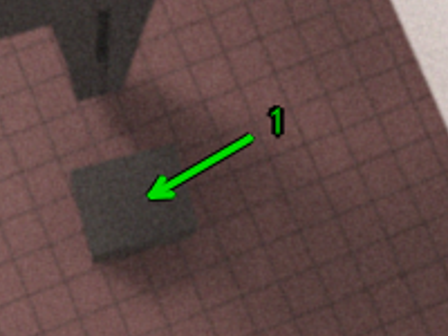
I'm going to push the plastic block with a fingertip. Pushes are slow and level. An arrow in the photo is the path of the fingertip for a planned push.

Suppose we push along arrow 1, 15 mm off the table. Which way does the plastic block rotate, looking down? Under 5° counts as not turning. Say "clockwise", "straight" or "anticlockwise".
straight
